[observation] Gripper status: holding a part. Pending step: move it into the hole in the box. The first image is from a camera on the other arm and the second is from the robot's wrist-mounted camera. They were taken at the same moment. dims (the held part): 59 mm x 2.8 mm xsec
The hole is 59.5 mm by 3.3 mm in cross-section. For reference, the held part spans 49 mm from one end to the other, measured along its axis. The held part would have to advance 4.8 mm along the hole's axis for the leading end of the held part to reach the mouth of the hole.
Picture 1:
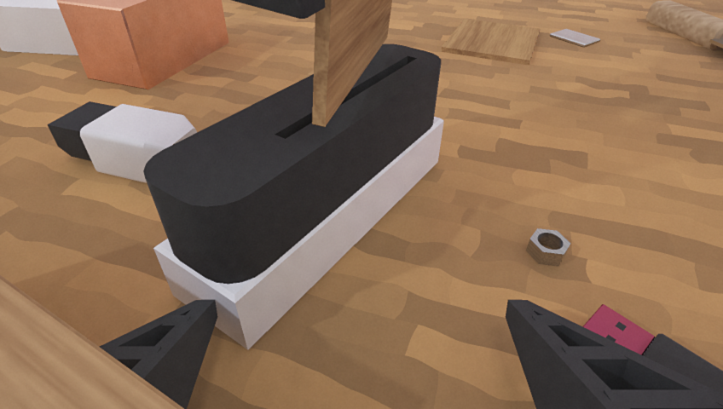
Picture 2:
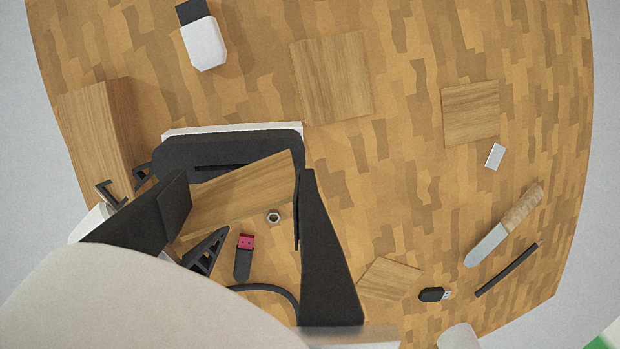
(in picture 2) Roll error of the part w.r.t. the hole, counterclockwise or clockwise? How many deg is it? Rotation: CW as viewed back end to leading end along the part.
19° counterclockwise
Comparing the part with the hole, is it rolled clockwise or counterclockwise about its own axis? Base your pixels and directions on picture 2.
counterclockwise
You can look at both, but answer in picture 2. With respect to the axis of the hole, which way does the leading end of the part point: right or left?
left
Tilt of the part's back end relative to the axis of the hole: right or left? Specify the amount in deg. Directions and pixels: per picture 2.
3° right
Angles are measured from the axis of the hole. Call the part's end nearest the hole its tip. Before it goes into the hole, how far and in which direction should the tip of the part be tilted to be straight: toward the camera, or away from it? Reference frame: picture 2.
4° away from the camera
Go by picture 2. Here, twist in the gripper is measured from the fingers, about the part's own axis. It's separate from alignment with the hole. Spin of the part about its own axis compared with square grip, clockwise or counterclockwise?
counterclockwise
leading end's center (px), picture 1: (357, 72)
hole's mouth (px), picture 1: (357, 90)
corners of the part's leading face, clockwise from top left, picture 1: (378, 36), (387, 38), (324, 127), (312, 124)
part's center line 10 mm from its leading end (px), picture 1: (360, 33)
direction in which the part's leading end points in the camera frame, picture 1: [-0.10, 0.76, 0.64]
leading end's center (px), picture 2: (242, 169)
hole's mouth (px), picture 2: (243, 166)
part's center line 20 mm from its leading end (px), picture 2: (240, 186)
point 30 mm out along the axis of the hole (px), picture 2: (237, 188)
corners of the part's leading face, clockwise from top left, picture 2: (197, 185), (289, 148), (291, 152), (199, 189)
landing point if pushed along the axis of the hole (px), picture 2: (243, 166)
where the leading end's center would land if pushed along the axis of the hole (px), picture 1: (356, 90)
